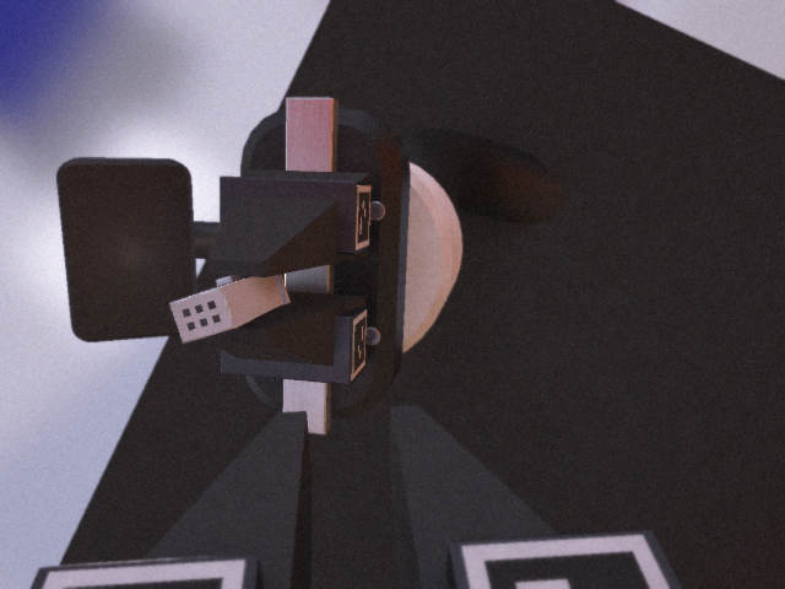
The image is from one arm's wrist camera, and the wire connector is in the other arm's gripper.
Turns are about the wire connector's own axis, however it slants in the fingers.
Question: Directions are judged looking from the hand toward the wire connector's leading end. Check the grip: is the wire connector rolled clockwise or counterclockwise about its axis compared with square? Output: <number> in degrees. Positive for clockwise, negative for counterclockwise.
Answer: 19.7
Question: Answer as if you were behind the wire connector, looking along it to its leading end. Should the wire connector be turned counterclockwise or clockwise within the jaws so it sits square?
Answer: Counterclockwise
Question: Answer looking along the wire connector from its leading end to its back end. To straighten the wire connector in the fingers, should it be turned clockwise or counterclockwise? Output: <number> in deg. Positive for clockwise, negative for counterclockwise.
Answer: 19.7
